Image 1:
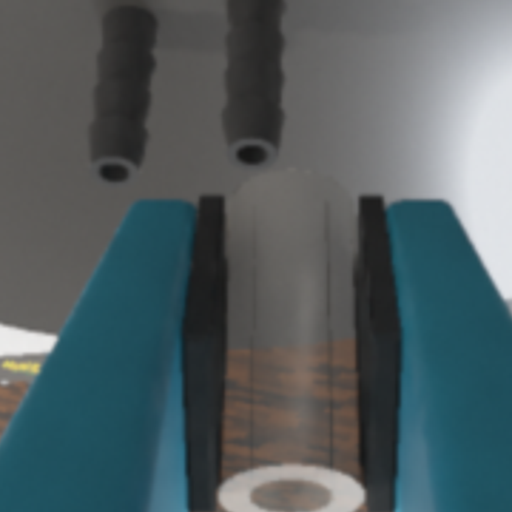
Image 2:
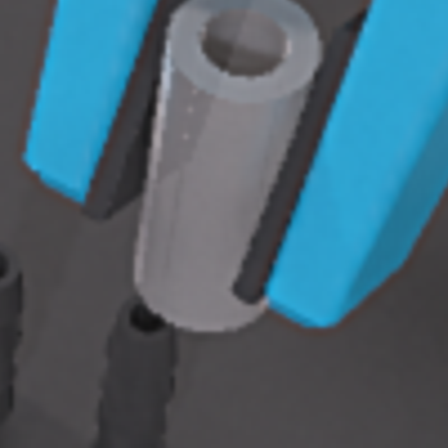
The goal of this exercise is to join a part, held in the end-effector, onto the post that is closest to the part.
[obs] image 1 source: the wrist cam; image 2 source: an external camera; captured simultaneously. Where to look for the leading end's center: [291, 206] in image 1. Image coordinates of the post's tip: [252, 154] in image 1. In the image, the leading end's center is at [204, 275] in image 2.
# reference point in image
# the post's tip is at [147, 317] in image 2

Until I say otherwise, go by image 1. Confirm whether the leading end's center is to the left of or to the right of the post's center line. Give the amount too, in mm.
4.0 mm right

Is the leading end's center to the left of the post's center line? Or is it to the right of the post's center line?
Right

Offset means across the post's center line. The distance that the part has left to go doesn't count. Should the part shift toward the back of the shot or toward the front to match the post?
Toward the back

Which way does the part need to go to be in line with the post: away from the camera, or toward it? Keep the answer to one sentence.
It needs to go away from the camera.
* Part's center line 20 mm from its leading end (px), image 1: [291, 383]
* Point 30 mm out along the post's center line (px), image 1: [246, 413]
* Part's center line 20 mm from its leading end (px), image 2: [229, 131]
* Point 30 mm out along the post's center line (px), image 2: [180, 104]
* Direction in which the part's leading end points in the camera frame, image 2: [-0.07, 0.66, 0.75]
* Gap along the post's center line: 7.7 mm
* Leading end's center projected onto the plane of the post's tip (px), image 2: [195, 327]
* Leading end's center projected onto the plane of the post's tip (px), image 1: [291, 145]
